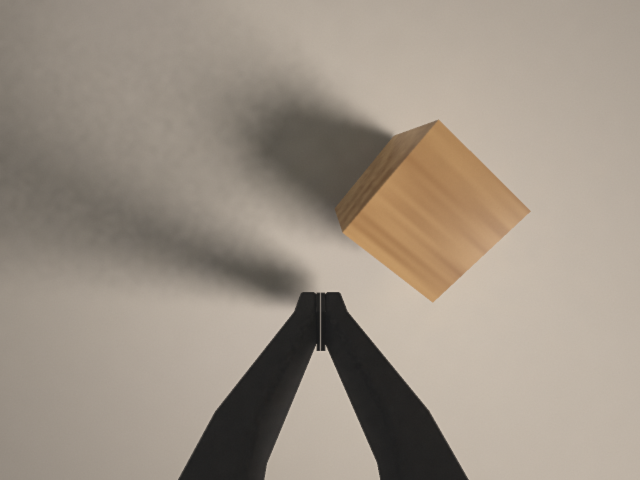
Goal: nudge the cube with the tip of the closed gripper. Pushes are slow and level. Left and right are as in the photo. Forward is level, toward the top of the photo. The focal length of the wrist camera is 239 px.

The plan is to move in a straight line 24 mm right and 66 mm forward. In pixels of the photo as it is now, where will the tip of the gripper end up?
(372, 189)

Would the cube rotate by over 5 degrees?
Yes
